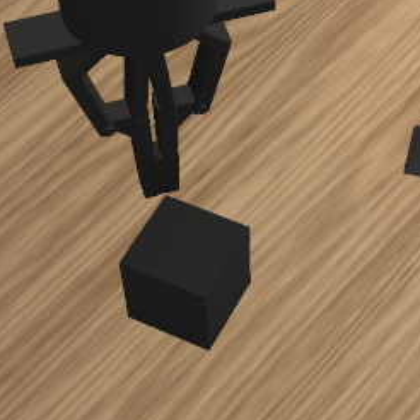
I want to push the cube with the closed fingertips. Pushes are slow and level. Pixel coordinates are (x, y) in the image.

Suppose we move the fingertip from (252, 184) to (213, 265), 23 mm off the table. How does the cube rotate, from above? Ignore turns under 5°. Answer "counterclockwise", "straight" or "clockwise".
clockwise
